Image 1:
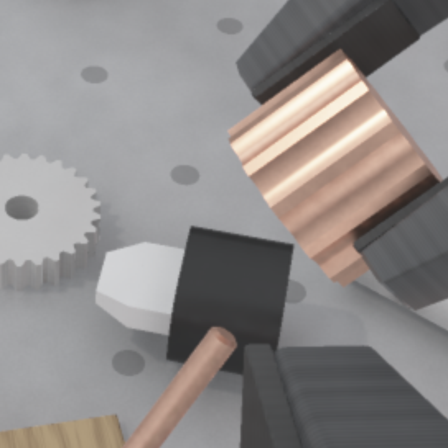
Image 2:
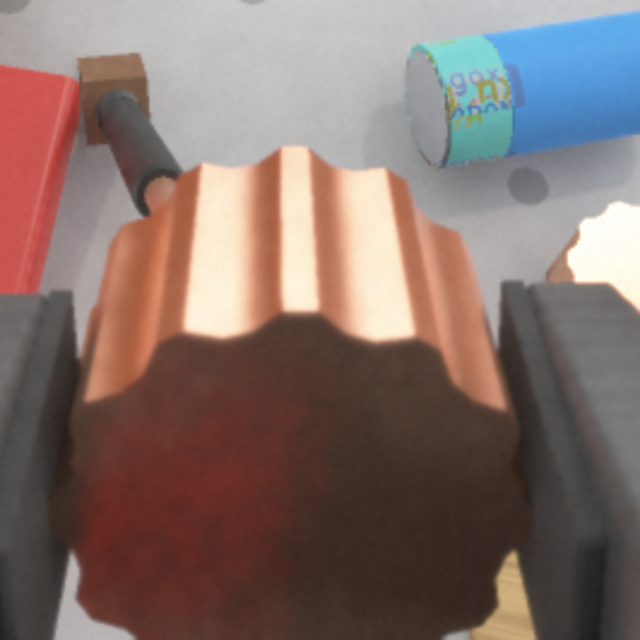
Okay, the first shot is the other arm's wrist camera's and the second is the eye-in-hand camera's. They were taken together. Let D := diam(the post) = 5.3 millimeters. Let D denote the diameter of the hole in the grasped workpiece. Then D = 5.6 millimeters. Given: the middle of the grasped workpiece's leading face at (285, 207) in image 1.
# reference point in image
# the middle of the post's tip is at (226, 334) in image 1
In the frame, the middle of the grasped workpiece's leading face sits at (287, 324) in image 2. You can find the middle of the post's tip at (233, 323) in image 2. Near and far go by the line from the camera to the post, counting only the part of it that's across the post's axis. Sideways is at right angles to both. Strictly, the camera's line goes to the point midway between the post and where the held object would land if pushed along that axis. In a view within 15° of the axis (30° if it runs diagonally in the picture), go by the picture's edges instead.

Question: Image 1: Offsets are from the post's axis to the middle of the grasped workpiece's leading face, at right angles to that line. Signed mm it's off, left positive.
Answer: 4.6 mm
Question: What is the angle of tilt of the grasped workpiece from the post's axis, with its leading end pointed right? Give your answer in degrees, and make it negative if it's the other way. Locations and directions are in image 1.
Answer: -18
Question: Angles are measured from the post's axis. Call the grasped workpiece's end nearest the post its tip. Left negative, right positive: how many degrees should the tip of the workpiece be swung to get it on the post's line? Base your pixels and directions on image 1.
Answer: 18°
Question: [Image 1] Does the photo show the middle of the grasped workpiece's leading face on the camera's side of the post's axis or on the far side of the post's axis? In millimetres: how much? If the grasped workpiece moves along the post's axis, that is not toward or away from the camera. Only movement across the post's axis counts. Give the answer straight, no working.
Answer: 6.6 mm to the camera's side
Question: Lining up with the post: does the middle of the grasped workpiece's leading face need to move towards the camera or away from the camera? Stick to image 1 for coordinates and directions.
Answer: Away
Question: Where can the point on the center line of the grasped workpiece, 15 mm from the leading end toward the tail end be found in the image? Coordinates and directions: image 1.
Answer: (361, 154)
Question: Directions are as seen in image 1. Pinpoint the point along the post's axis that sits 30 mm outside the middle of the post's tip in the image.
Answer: (327, 198)
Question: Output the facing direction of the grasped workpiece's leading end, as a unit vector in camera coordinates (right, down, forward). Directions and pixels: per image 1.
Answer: [-0.77, 0.60, 0.21]
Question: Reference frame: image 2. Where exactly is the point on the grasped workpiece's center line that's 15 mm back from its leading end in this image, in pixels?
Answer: (290, 443)
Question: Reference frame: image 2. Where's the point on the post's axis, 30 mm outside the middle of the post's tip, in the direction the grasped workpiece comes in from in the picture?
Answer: (296, 439)
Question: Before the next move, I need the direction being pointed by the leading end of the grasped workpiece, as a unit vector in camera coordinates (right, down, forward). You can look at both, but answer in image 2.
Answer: [-0.01, -0.38, 0.93]
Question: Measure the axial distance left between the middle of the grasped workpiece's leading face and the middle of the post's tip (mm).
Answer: 26.1
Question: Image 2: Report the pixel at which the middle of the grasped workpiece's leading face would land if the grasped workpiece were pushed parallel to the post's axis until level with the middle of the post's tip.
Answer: (234, 245)
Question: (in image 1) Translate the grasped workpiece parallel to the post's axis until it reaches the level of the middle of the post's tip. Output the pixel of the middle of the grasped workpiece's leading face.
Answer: (196, 328)
